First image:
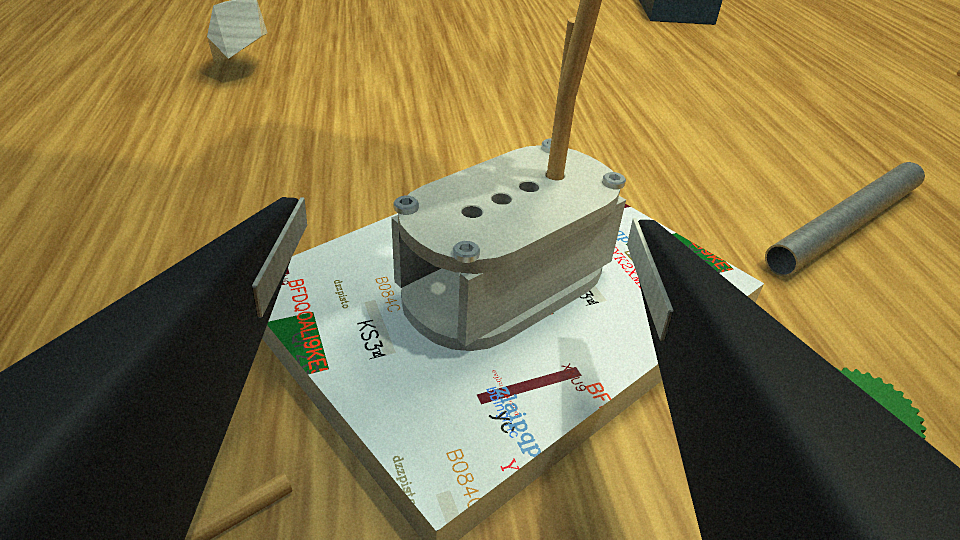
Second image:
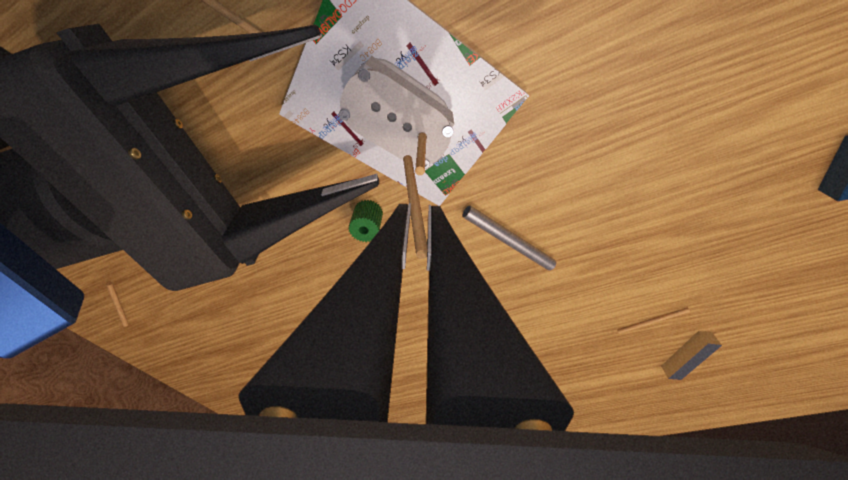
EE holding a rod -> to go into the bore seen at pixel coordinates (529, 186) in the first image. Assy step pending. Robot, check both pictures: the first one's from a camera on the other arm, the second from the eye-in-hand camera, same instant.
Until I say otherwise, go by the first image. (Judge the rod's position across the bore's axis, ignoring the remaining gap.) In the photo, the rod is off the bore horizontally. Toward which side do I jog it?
The left side

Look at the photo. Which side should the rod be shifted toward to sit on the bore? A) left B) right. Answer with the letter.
A

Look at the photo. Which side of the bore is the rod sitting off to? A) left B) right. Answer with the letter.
B

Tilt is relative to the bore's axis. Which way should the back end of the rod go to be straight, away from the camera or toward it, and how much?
Toward the camera, 7 degrees.

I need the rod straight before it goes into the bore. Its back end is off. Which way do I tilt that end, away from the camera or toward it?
Toward the camera.

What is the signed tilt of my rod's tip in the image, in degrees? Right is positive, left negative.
-6°

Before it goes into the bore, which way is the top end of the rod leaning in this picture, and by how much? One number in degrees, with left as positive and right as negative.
-6°

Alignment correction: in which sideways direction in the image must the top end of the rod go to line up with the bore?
Left
